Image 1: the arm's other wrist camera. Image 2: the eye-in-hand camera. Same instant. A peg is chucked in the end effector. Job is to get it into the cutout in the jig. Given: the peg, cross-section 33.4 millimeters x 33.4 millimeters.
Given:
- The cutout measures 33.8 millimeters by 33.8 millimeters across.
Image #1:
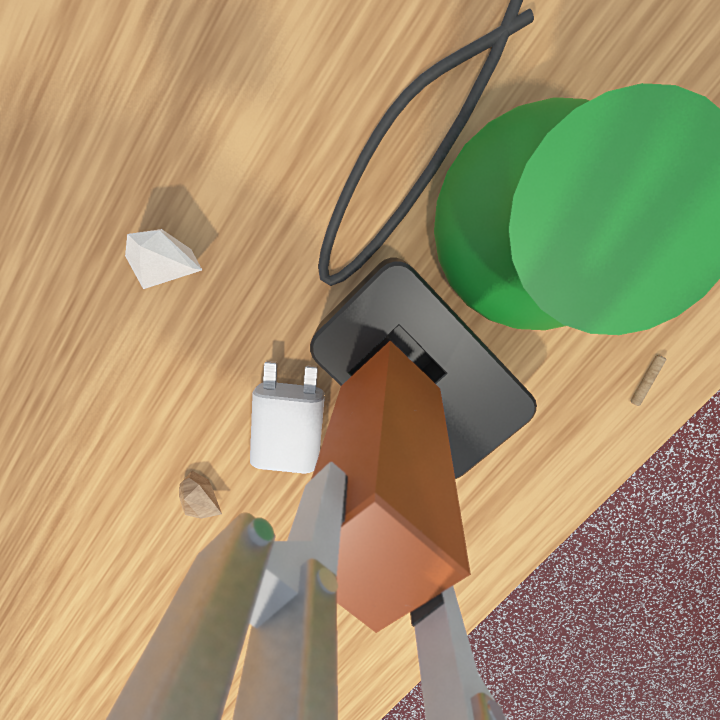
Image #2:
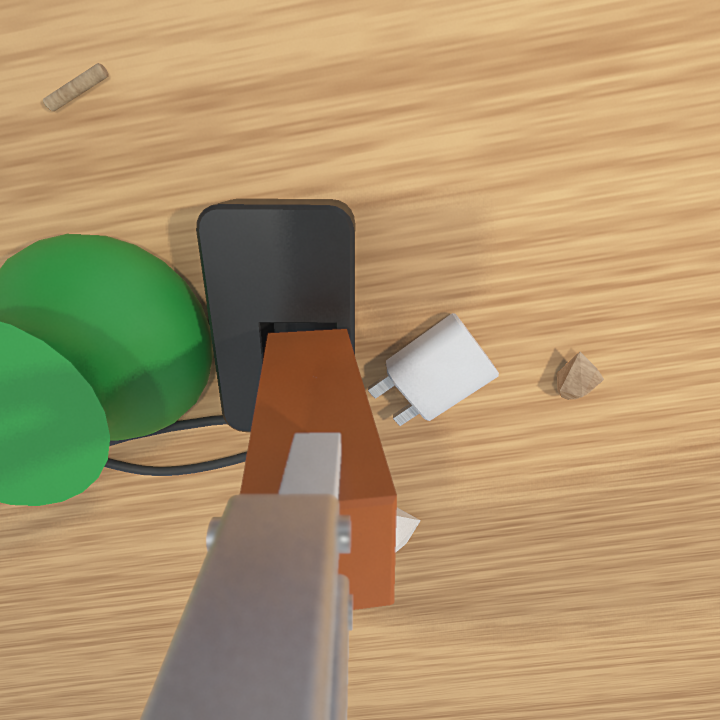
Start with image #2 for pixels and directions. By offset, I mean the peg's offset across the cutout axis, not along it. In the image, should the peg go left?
Yes
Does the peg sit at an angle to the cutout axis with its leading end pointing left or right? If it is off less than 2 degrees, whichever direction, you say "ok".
Left
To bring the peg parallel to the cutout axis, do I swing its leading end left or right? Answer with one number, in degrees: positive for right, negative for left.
7
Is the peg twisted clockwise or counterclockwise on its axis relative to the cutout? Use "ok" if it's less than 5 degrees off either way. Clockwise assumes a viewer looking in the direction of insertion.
ok
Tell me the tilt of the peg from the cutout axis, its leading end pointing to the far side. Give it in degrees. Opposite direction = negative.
3
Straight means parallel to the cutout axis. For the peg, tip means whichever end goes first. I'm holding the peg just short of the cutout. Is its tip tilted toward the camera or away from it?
Away from the camera.
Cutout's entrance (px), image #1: [397, 373]
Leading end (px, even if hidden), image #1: [390, 386]
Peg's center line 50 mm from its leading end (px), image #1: [385, 444]
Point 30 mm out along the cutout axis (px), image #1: [402, 395]
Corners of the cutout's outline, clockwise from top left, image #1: [349, 372], [399, 325], [446, 373], [396, 417]
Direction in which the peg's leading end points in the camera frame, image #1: [0.10, -0.38, 0.92]
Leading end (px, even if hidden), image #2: [310, 365]
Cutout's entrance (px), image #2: [299, 358]
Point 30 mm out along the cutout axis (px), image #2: [290, 388]
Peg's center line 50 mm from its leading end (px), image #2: [313, 425]
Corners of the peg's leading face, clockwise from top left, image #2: [271, 334], [343, 330], [345, 393], [277, 398]
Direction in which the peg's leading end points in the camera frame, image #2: [-0.13, -0.40, 0.91]
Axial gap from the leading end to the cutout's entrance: 8.2 mm
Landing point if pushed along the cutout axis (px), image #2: [311, 358]
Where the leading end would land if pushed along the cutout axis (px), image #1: [389, 380]
